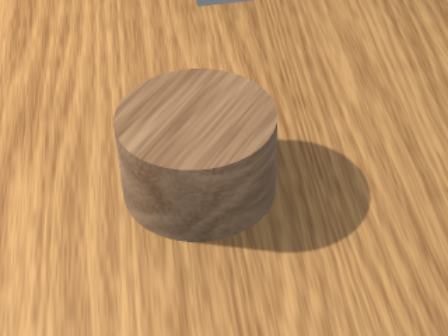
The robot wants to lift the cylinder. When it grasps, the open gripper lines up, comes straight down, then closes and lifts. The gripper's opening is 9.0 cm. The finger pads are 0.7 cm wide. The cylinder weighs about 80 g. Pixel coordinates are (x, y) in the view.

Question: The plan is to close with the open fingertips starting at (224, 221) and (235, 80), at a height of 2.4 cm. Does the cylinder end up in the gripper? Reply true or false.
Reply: true
